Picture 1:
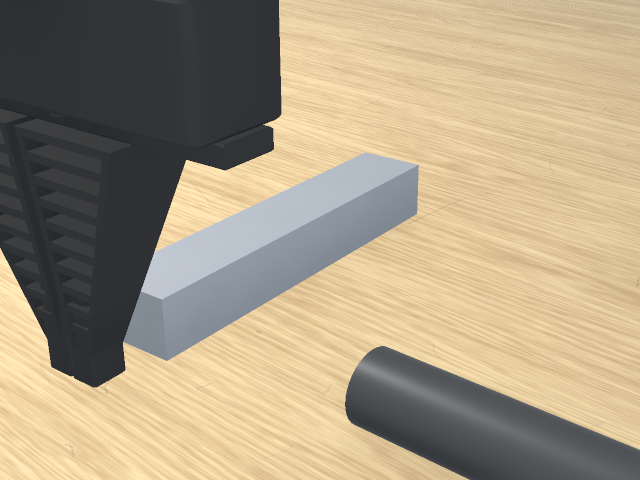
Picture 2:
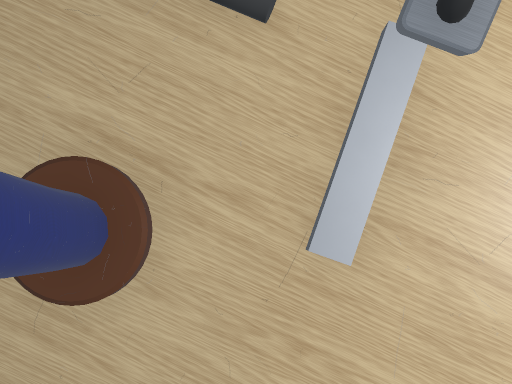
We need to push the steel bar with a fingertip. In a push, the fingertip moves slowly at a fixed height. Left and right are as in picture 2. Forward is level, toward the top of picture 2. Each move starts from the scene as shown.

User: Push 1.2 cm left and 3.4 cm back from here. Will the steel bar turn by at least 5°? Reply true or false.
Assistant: false

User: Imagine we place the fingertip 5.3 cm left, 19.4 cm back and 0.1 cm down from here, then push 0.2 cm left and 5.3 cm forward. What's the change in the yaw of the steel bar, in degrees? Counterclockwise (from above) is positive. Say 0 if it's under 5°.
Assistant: -6

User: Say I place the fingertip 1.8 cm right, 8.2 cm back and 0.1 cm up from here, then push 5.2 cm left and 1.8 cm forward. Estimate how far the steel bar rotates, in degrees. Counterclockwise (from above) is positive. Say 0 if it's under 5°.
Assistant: 34

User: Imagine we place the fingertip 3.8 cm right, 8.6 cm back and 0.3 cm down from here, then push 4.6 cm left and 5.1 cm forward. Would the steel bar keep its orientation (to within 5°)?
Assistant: No

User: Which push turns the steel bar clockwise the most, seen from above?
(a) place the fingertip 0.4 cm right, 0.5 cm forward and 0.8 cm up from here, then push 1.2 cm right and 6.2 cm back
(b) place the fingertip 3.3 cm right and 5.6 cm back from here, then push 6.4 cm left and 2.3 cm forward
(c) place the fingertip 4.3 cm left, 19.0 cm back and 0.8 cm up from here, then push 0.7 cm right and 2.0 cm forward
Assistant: (a)

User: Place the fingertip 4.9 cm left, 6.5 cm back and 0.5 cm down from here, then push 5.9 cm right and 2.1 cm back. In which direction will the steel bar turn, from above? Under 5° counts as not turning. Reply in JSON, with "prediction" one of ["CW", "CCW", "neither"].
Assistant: {"prediction": "CW"}

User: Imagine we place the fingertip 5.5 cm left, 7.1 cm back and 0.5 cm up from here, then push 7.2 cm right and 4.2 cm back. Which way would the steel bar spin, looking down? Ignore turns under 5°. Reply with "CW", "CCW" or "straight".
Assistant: CW

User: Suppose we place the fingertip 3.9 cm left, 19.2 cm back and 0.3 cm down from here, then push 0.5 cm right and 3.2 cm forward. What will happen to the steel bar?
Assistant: It slides along with almost no turn.

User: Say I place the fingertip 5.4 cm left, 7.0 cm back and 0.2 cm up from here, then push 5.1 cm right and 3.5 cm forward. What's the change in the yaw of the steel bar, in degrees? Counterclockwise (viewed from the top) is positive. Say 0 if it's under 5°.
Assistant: -15

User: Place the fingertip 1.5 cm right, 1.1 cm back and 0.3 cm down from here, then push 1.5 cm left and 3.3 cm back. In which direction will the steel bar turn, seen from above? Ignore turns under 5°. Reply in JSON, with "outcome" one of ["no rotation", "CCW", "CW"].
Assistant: {"outcome": "no rotation"}
